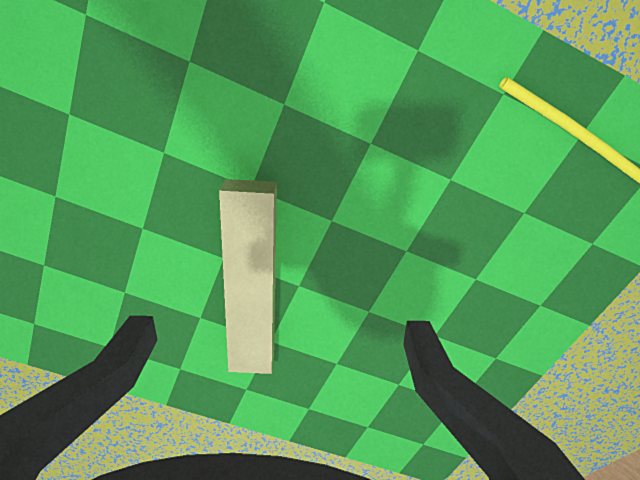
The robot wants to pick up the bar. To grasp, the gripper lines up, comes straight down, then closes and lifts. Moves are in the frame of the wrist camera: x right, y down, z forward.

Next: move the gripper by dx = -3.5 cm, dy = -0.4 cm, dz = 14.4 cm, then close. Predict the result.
The fingers miss it, and close on air.

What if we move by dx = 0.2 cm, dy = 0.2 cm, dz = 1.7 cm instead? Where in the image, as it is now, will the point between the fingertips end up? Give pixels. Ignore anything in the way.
(290, 324)

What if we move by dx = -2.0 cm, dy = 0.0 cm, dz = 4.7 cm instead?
(242, 306)

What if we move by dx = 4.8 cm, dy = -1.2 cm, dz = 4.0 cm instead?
(410, 280)

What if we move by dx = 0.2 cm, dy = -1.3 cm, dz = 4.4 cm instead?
(294, 275)

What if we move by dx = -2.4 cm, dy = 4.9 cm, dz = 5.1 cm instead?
(236, 419)

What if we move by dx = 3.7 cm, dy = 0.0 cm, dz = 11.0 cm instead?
(364, 288)

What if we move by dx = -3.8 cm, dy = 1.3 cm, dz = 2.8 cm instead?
(183, 349)

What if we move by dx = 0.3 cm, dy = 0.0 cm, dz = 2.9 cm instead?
(294, 314)
